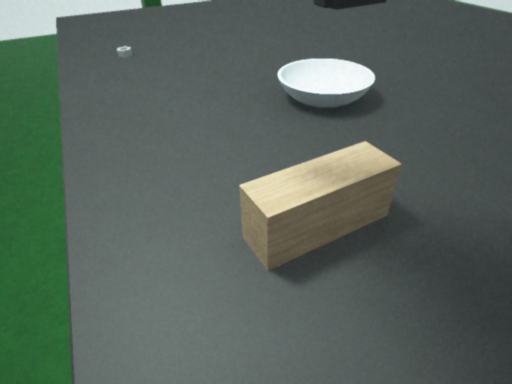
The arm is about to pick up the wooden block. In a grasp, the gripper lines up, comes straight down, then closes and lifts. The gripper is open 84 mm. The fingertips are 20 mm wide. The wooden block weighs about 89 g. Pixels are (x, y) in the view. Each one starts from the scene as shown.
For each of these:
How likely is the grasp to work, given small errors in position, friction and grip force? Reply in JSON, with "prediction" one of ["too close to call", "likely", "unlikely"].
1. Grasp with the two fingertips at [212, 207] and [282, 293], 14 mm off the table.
{"prediction": "too close to call"}
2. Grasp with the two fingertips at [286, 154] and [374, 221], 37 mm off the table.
{"prediction": "likely"}
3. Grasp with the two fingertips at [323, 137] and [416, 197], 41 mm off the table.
{"prediction": "likely"}
